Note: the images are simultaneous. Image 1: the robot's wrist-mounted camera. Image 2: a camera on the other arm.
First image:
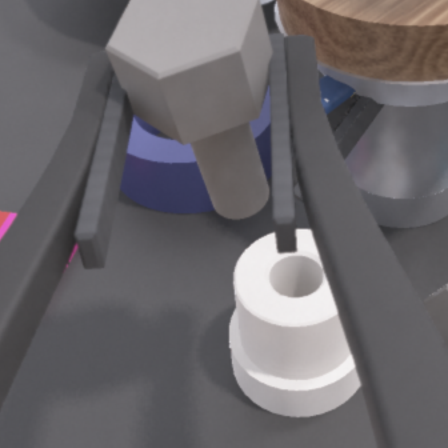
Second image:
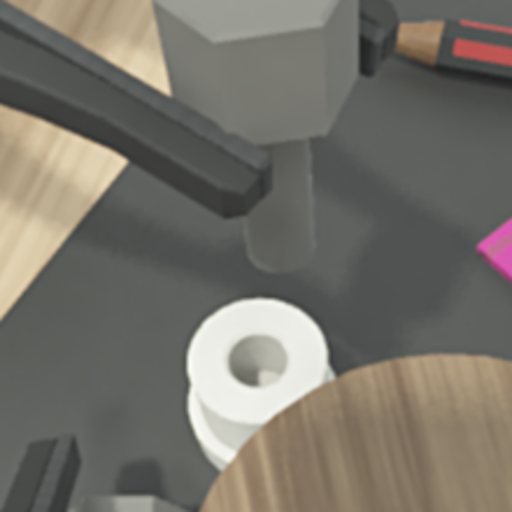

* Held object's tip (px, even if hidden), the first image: (241, 198)
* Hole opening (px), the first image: (296, 273)
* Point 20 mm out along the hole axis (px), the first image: (291, 190)
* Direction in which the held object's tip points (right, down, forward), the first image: [0.17, 0.72, 0.67]
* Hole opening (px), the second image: (257, 358)
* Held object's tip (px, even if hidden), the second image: (281, 252)
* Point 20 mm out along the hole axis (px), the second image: (246, 290)
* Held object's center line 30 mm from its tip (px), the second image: (262, 57)
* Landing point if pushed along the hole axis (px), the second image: (287, 320)
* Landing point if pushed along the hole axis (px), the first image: (249, 276)
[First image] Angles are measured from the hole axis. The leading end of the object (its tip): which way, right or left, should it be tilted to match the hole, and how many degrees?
Left, 8°
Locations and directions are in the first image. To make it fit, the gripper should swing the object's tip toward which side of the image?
Left
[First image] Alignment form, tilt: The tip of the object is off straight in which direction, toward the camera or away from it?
The tip is off straight by 7° away from the camera.
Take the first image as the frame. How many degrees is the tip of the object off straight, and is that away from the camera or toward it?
7°, away from the camera
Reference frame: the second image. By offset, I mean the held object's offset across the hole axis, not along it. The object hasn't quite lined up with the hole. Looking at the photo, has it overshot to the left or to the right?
It has overshot to the right.
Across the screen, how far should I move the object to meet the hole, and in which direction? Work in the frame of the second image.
5.4 mm to the left
